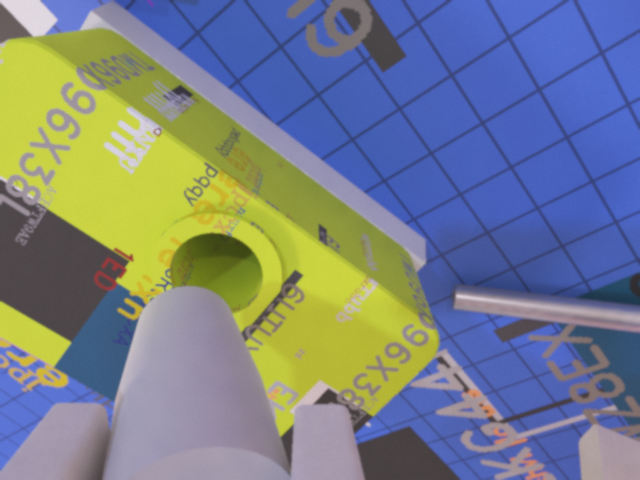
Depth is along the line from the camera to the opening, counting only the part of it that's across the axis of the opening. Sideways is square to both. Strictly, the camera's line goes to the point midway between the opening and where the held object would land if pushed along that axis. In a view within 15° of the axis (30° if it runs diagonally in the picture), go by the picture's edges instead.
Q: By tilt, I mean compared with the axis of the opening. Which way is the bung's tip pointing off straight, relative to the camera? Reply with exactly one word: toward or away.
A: away

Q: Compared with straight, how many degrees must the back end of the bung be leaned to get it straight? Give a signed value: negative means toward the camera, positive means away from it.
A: +6°

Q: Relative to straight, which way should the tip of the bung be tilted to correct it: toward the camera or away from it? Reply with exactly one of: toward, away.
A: toward

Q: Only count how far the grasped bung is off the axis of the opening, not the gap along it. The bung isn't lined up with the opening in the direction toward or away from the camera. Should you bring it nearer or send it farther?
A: Farther

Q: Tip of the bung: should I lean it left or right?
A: Right.

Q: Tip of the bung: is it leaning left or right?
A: Left.

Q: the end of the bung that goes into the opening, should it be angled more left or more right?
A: right

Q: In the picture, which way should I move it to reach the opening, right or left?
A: right

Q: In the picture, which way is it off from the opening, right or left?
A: left

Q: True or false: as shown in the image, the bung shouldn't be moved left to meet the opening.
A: True
